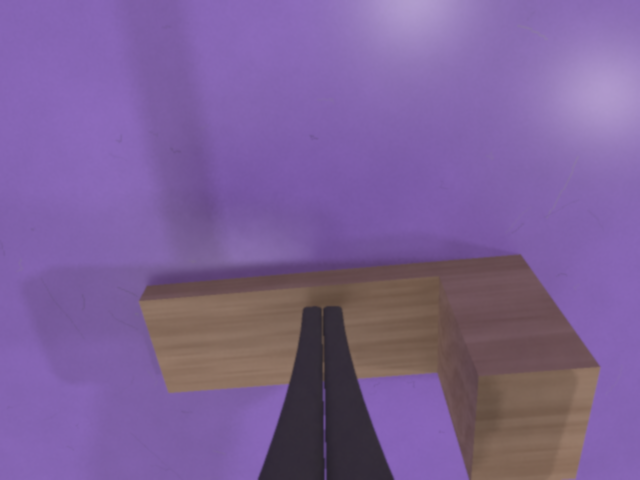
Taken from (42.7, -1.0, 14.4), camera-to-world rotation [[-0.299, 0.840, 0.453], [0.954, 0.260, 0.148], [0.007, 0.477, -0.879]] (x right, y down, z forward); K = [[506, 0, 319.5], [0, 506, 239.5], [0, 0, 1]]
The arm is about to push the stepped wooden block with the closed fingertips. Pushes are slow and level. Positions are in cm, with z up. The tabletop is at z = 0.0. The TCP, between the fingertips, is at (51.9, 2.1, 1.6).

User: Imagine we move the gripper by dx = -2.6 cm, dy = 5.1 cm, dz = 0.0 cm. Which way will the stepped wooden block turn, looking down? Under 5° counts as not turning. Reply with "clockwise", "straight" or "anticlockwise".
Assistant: clockwise

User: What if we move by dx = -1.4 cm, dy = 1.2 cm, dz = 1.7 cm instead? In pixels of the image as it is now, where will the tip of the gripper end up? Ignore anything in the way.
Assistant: (379, 325)

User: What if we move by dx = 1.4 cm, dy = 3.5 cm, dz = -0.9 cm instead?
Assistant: (405, 356)

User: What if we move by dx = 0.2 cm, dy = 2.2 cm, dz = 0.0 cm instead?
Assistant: (384, 337)

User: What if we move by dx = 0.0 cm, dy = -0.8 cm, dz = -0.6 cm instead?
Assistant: (297, 299)
